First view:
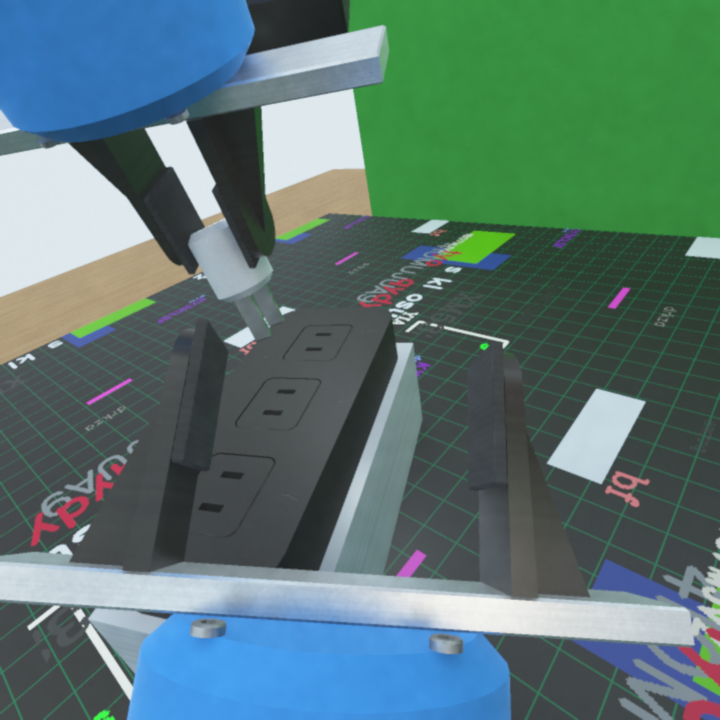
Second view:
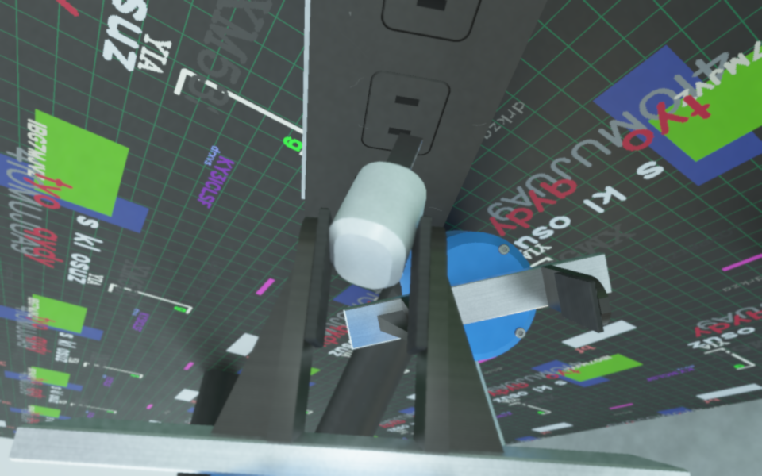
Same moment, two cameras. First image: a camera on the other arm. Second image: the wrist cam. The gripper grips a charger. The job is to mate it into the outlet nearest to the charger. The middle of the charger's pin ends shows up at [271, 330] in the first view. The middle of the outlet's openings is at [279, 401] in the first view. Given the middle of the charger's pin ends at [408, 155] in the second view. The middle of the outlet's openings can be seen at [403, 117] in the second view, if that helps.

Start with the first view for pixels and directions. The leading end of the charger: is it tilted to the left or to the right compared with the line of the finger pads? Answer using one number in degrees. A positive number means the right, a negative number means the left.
15

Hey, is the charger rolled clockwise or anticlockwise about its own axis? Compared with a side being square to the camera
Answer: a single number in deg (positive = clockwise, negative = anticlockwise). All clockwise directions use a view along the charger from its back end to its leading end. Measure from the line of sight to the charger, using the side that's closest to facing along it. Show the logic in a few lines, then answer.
Across its leading end, its midline runs from [263, 333] to [278, 328]
Square to the camera, that would run from [263, 335] to [279, 326]
So it's rolled about 30° clockwise
Answer: 30

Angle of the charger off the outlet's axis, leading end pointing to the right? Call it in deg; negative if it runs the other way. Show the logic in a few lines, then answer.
Leading end at [271, 330]
30 mm back along its center line: [230, 253]
If it were straight, that would be at [246, 250]
The difference has a component of 16.8 px to the left
At about 3.09 px/mm, that's 16.8 / 3.09 = 5.4 mm
Its back end leans asin(5.4 / 30) = 10° that way, so its leading end points to the right
Answer: 10

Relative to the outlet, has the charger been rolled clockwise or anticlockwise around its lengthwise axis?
anticlockwise

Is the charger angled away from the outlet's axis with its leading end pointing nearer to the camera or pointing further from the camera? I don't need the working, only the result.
nearer

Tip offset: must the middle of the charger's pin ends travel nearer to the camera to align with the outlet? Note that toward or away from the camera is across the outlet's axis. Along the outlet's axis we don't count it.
yes

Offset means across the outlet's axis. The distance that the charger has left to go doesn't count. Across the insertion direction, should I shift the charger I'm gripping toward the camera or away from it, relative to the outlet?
I should shift it toward the camera.
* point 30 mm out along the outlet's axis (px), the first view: [257, 332]
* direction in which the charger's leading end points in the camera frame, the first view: [0.39, 0.84, 0.38]
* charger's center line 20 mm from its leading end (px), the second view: [388, 202]
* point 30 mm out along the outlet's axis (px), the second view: [400, 184]
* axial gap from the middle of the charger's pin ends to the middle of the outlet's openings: 26.1 mm
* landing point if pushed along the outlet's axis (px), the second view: [409, 97]
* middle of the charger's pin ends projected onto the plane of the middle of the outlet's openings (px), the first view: [289, 389]

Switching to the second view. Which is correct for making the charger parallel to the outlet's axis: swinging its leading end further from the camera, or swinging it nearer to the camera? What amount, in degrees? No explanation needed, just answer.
6° nearer

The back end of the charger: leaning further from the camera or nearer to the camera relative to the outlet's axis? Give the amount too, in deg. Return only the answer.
6° nearer
